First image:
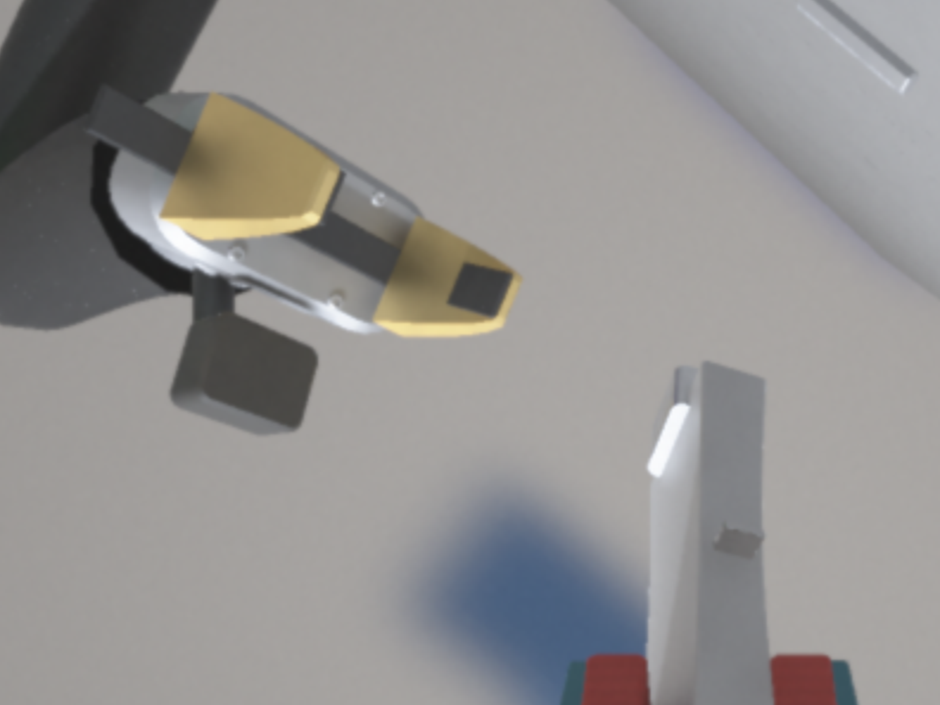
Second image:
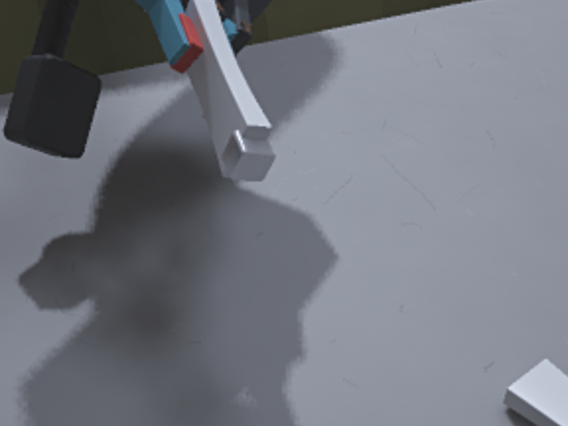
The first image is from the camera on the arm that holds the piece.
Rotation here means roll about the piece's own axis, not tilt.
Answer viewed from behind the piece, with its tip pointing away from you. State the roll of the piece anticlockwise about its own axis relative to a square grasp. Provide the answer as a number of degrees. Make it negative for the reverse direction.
-20
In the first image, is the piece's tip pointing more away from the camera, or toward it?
away
